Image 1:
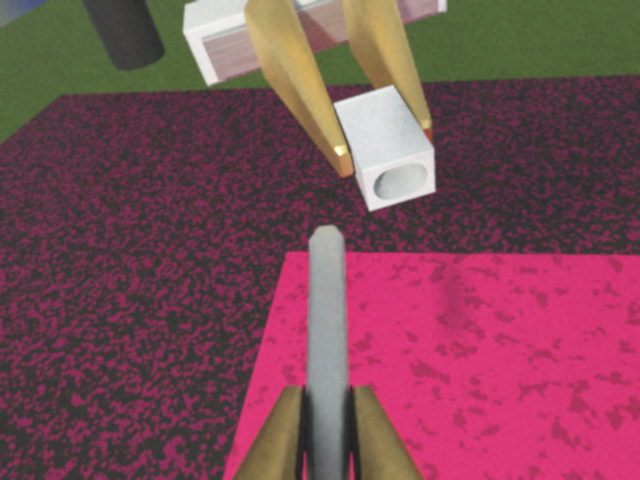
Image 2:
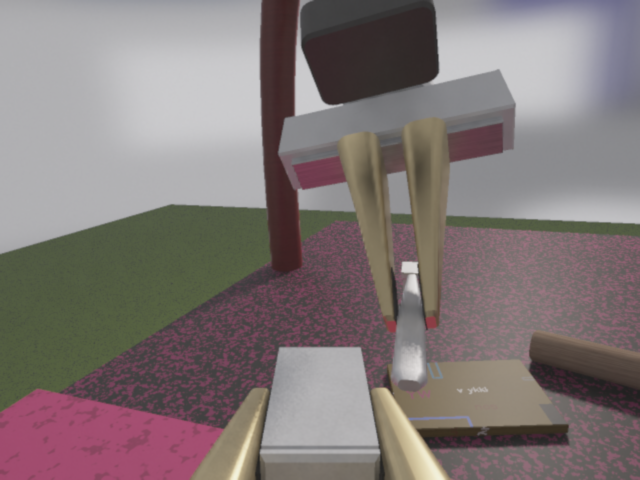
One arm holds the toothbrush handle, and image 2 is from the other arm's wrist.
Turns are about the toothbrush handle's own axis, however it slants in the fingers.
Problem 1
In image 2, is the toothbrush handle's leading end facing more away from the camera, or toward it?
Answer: Toward
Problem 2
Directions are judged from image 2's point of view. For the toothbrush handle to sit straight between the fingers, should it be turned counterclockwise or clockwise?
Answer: Counterclockwise
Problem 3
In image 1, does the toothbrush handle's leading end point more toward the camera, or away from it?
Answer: Away
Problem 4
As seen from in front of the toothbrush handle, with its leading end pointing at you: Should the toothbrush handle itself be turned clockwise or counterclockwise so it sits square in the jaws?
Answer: Counterclockwise
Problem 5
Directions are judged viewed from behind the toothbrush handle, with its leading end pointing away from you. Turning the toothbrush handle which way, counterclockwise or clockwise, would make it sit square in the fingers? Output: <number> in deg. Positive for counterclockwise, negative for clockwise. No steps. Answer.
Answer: -11
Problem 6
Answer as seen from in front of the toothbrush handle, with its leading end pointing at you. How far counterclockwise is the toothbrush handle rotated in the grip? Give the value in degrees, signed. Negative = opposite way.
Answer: -11
